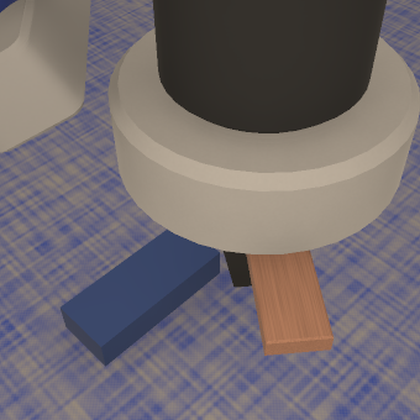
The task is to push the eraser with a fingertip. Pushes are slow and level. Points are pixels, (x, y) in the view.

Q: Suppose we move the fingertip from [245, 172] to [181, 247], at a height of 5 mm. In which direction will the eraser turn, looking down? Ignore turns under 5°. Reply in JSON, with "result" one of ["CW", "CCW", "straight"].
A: {"result": "straight"}
